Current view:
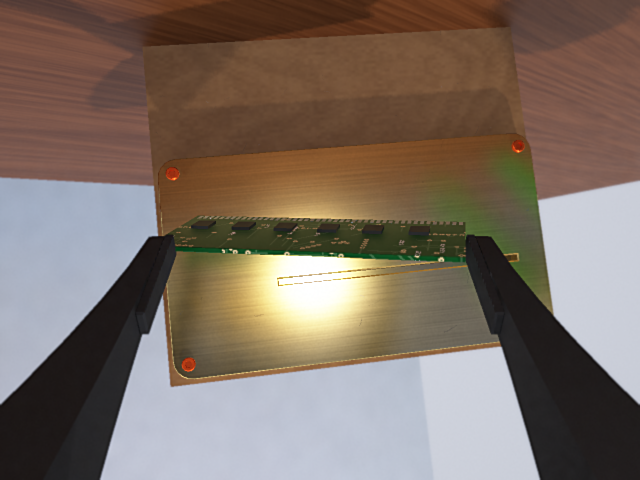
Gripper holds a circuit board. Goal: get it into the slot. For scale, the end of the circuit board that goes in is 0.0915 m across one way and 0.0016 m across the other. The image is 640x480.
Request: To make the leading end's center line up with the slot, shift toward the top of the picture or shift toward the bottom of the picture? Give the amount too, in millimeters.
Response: down, 15 mm
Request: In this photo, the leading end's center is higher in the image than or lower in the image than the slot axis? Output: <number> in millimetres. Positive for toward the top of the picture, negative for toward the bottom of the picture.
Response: 15
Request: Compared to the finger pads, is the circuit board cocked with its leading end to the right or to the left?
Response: right
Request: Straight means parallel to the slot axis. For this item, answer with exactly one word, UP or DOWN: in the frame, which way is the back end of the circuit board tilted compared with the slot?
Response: DOWN
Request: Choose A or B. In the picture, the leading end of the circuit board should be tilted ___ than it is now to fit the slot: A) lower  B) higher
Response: A
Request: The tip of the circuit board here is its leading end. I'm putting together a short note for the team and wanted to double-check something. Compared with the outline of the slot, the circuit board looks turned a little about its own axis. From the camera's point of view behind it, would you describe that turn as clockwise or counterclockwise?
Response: Clockwise
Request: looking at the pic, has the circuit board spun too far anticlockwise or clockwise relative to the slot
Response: clockwise
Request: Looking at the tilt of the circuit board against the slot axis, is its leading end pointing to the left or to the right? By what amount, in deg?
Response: right, 19°
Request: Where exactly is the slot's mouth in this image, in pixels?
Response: (401, 269)
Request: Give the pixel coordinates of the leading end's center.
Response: (324, 220)
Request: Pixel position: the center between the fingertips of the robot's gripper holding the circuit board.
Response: (320, 244)
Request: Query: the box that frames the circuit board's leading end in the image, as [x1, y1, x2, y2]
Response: [204, 215, 458, 226]
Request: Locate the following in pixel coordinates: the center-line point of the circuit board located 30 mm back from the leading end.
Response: (301, 247)
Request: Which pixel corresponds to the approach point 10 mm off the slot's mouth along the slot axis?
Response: (408, 267)
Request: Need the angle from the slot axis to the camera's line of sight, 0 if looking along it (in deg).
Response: 15°
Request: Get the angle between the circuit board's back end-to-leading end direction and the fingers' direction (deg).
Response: 21°
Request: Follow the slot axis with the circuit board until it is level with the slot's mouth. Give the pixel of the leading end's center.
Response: (317, 228)
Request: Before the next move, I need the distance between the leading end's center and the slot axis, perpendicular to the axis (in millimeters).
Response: 35 mm
